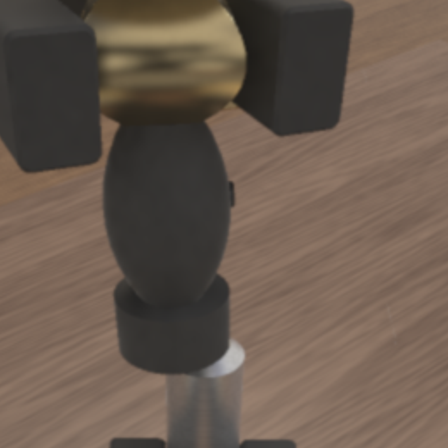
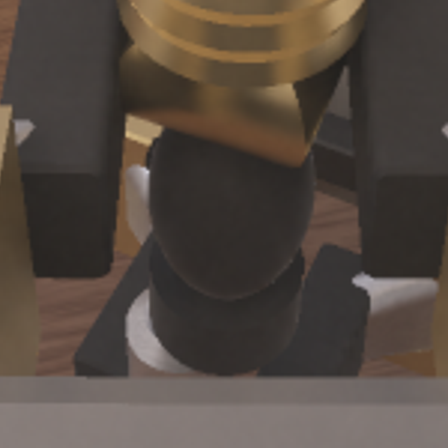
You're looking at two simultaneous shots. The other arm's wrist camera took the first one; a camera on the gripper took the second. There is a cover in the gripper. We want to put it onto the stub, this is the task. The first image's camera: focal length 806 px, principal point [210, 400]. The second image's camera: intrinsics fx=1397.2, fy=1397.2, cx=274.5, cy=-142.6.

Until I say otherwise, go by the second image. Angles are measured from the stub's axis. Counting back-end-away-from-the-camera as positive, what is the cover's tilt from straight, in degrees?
-2 degrees

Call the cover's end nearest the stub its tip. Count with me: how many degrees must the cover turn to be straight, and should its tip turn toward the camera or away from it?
2 degrees, toward the camera.

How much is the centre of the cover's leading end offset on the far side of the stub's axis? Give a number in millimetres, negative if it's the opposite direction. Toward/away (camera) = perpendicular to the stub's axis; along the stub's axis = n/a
-0.2

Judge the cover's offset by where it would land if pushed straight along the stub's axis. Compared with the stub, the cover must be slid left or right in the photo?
Left

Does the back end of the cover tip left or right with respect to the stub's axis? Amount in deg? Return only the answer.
Right, 1 deg

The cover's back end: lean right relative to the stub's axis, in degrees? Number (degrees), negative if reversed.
1
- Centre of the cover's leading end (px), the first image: [174, 343]
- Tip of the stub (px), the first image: [204, 342]
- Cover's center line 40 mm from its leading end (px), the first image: [158, 46]
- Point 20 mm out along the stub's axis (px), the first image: [206, 215]
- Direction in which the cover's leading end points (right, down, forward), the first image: [0.02, 0.79, 0.61]
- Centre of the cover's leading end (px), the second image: [224, 308]
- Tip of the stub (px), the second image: [180, 313]
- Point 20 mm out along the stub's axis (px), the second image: [178, 192]
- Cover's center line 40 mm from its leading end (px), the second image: [239, 52]
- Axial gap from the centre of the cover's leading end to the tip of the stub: 1.0 mm
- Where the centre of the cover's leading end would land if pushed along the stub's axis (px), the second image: [224, 314]
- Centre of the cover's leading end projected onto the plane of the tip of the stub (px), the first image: [174, 349]

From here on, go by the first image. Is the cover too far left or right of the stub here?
left
